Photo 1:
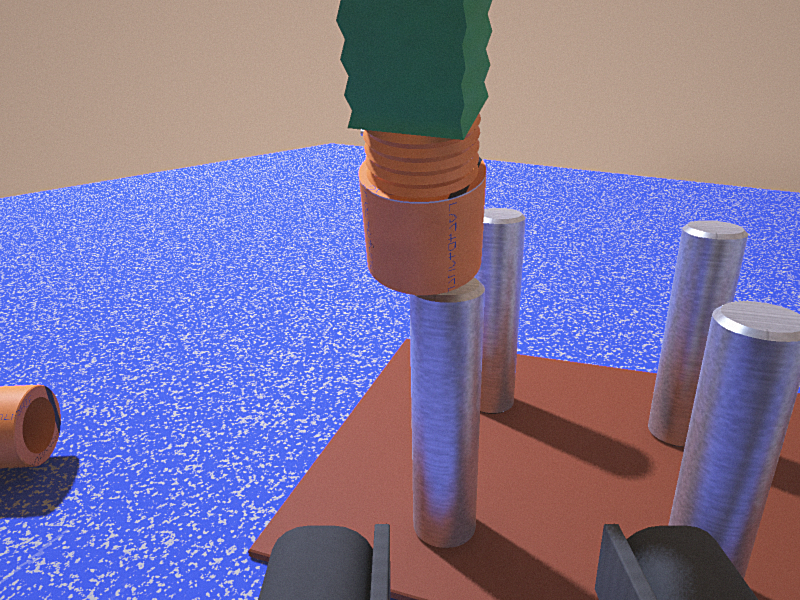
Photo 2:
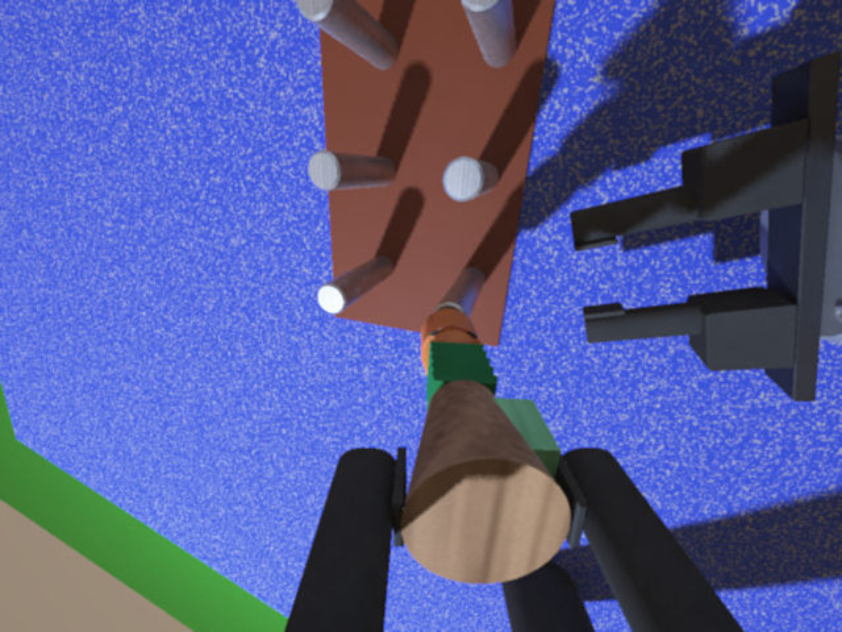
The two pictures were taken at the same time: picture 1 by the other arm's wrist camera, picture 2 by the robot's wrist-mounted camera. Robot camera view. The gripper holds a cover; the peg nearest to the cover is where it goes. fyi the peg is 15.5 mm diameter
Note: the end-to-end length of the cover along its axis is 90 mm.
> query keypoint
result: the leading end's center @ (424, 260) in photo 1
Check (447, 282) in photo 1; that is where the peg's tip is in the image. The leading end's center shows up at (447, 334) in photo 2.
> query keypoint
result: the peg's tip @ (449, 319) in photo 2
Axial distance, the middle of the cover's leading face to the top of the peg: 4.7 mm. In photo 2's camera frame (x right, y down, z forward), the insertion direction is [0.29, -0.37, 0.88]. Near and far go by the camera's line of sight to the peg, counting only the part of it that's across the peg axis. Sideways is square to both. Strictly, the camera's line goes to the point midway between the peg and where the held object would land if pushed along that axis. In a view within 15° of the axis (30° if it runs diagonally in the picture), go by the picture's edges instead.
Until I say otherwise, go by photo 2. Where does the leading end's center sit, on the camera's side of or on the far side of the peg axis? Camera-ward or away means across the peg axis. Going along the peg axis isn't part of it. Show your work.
Photo 2: leading end at (447, 334), peg at (449, 319)
Photo 1: leading end at (424, 260), peg at (447, 282)
Let g be the gap along the axis, d the offset away from photo 2's camera, and s the offset to the right in photo 2
s ≈ 2.4 mm
In photo 2 it looks 5.7 mm out along the axis: 0.44 g + 0.9 d - 0.02 s = 5.7
In photo 1 it looks 4.6 mm out along the axis: 0.93 g + 0.21 d - 0.29 s = 4.6
Solving: g = 4.8 mm, d = 4.0 mm
So: far side

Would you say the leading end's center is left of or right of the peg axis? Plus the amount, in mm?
2.4 mm right

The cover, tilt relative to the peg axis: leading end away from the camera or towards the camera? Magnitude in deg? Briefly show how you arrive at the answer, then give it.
Leading end at (447, 334)
50 mm back along its center line: (460, 399)
If it were straight, that would be at (411, 403)
The difference has a component of 23.0 px towards the camera
At about 2.69 px/mm, that's 23.0 / 2.69 = 8.6 mm
Its rear end leans asin(8.6 / 50) = 10° that way, so its leading end points away from the camera
So: 10 deg away

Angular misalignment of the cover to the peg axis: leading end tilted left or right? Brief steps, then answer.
Leading end at (447, 334)
50 mm back along its center line: (460, 399)
If it were straight, that would be at (411, 403)
The difference has a component of 41.0 px right
At about 3.43 px/mm, that's 41.0 / 3.43 = 12.0 mm
Its rear end leans asin(12.0 / 50) = 14° that way, so its leading end points left
So: left
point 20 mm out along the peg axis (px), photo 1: (448, 185)
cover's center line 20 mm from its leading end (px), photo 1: (422, 170)
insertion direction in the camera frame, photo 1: [0.02, 0.92, 0.39]
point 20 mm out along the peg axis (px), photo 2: (438, 339)
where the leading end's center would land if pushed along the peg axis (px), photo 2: (449, 329)
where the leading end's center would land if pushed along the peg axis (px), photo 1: (424, 281)
